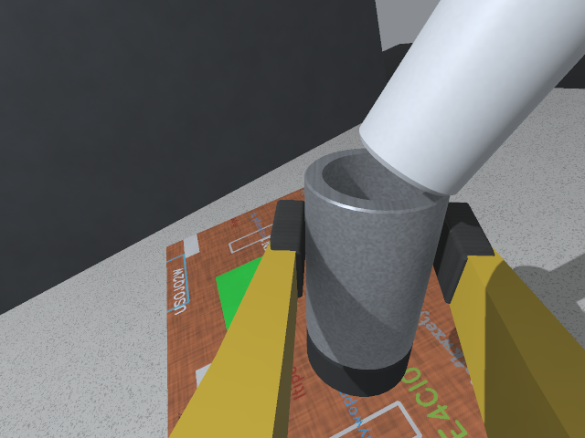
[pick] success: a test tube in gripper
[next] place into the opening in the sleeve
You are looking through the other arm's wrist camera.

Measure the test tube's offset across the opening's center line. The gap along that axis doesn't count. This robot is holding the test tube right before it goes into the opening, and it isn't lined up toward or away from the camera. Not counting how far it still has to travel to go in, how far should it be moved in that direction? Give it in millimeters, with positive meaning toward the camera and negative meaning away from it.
-8 mm
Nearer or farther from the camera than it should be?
nearer
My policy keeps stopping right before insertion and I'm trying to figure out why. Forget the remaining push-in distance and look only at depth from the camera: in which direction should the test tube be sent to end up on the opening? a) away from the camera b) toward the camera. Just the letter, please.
a
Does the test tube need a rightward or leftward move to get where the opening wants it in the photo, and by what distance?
Leftward, 5 mm
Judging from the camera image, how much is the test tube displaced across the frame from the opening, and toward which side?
5 mm toward the right
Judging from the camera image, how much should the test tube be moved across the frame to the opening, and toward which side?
5 mm toward the left
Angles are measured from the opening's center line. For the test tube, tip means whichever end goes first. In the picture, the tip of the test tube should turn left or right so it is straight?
right
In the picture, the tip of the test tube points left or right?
left
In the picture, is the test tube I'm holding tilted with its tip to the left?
Yes
